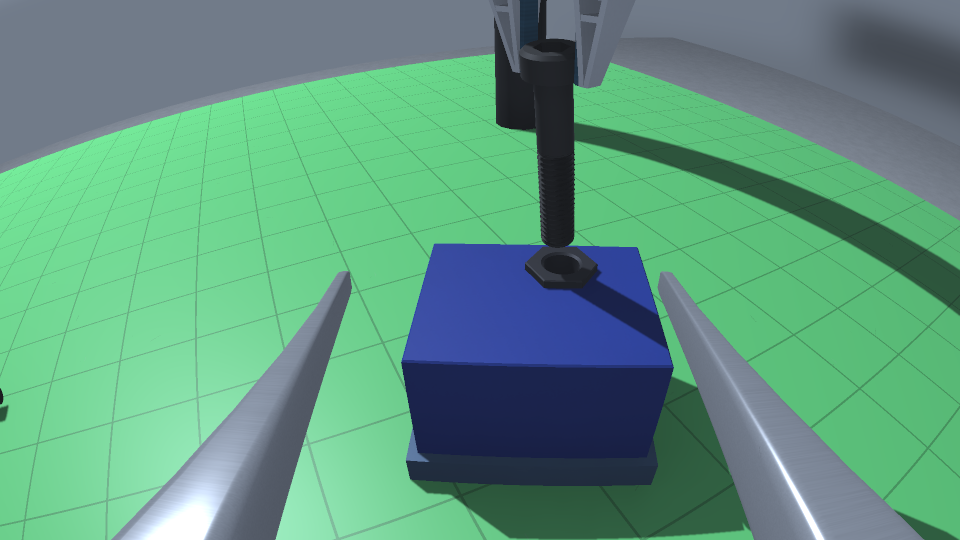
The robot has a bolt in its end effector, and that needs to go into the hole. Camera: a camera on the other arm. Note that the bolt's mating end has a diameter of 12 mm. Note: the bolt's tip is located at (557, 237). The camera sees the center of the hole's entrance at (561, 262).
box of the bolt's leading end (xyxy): [541, 228, 574, 248]
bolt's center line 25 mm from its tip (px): (556, 177)
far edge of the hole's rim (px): (562, 253)
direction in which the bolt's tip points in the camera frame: [0.10, 0.73, 0.68]
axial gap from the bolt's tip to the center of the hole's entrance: 12.0 mm
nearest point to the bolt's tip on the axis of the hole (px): (563, 234)
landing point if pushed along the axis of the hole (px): (556, 266)
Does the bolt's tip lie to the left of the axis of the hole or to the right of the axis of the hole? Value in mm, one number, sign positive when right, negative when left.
-2.0
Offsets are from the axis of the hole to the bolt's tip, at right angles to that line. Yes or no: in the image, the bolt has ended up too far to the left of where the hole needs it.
Yes
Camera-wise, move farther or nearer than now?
Farther
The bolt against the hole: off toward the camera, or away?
toward the camera
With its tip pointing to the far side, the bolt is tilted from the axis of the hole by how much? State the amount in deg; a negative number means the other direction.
8
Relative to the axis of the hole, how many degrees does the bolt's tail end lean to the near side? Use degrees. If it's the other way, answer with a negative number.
8
